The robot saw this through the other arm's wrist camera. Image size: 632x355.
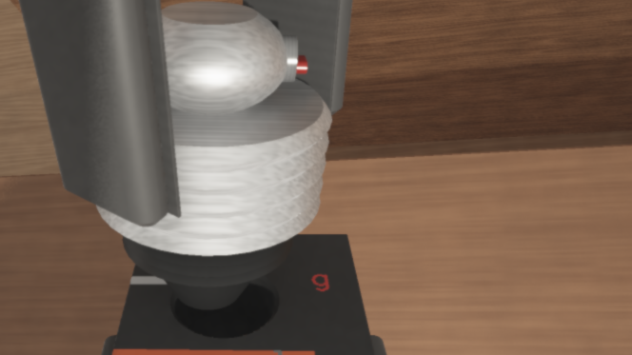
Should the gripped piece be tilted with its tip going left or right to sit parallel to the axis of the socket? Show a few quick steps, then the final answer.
Tip at [207, 288]
50 mm back along its center line: [209, 64]
If it were straight, that would be at [195, 66]
The difference has a component of 13.9 px right
At about 5.82 px/mm, that's 13.9 / 5.82 = 2.4 mm
Its rear end leans asin(2.4 / 50) = 3° that way, so its tip points left
=> right

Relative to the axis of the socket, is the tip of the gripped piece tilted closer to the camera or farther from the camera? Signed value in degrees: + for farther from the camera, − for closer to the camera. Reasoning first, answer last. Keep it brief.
If it were straight, the gripped piece would be seen about 49° from end-on
It's seen about 51° from end-on
Its rear end leans 51 - 49 = 2° farther from the camera, so its tip points closer to the camera
=> -2

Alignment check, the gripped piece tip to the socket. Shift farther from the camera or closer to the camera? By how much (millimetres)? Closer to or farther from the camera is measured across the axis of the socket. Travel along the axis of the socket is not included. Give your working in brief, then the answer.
Tip at [207, 288], socket at [224, 298]
Gap along the axis ≈ 0.6 mm
Pushed straight in, it lands at [207, 289]
Its miss has a component of 9.7 px farther from the camera
Scale that way ≈ 2.95 px/mm
Offset = 9.7 / 2.95 = 3.3 mm
=> 3.3 mm closer
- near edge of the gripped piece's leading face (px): [208, 309]
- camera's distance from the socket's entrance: 12.5 cm
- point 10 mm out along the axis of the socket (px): [223, 263]
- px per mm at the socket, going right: 4.5
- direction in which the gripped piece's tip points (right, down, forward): [-0.03, 0.80, 0.60]
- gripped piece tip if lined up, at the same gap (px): [224, 296]
